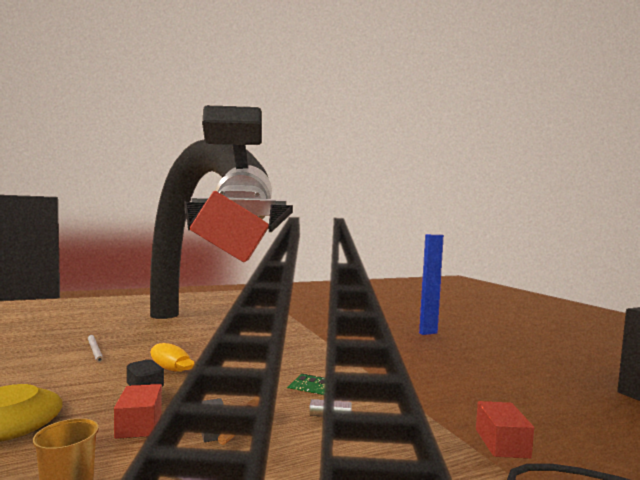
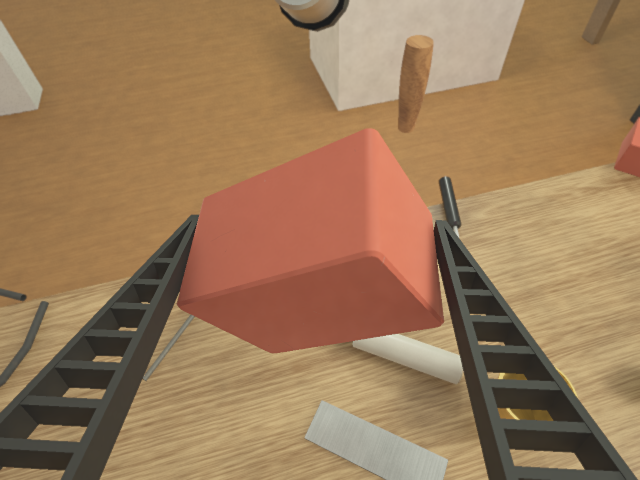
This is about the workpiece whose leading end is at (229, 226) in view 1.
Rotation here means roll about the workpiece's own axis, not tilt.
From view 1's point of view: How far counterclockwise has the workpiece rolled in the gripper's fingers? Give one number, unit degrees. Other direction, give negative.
-30.5
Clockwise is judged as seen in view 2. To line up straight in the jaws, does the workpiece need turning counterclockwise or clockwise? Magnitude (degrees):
Clockwise, 30.5°
